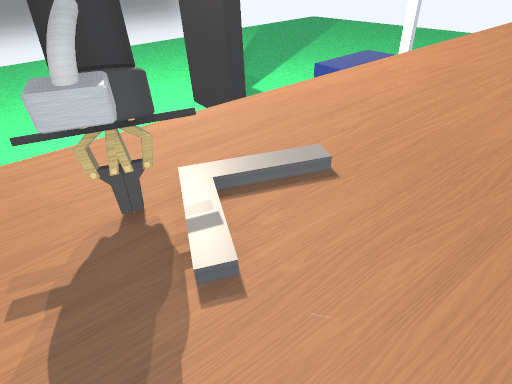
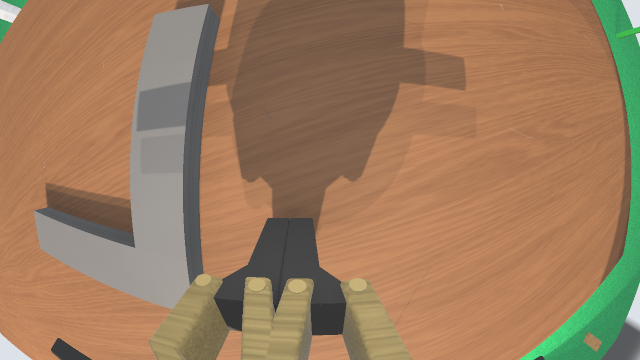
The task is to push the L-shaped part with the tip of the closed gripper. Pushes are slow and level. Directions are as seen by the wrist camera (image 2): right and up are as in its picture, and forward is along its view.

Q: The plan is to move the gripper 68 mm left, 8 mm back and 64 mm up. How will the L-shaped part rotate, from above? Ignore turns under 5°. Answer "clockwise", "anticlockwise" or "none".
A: anticlockwise
